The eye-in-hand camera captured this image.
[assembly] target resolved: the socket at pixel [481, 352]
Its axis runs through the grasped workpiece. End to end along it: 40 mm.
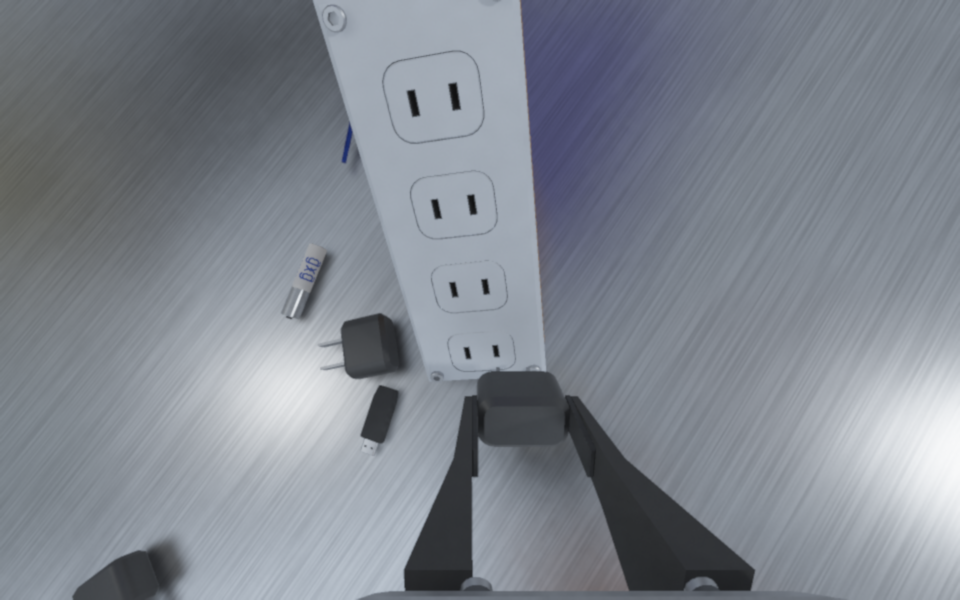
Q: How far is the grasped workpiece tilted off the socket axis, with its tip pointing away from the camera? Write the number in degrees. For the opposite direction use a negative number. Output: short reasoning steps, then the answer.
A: Tip at [512, 373]
30 mm back along its center line: [520, 410]
If it were straight, that would be at [513, 432]
The difference has a component of 18.4 px towards the camera
At about 1.77 px/mm, that's 18.4 / 1.77 = 10.4 mm
Its back end leans asin(10.4 / 30) = 20° that way, so its tip points away from the camera
Final answer: +20
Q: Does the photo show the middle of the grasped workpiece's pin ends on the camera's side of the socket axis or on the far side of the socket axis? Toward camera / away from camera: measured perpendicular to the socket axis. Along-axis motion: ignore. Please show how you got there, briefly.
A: Tip at [512, 373], socket at [481, 352]
Gap along the axis ≈ 7.9 mm
Pushed straight in, it lands at [512, 360]
Its miss has a component of 7.3 px away from the camera
Scale that way ≈ 1.65 px/mm
Offset = 7.3 / 1.65 = 4.4 mm
Final answer: far side
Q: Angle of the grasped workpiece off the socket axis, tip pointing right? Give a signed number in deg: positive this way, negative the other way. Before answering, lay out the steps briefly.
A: Tip at [512, 373]
30 mm back along its center line: [520, 410]
If it were straight, that would be at [513, 432]
The difference has a component of 5.9 px right
At about 2.77 px/mm, that's 5.9 / 2.77 = 2.1 mm
Its back end leans asin(2.1 / 30) = 4° that way, so its tip points left
Final answer: -4
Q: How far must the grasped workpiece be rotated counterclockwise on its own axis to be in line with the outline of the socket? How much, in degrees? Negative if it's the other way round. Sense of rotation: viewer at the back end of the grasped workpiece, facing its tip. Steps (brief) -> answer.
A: Across its tip, its midline runs from [495, 373] to [528, 373]
Matched to the socket, that would run from [496, 375] to [528, 371]
So it's rolled about 8° clockwise
Final answer: +8
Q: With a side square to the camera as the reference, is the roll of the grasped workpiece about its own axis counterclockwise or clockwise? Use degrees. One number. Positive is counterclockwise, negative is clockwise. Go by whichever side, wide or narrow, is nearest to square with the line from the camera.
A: -13
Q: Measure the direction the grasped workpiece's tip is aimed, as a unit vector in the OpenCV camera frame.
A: [0.00, -0.25, 0.97]
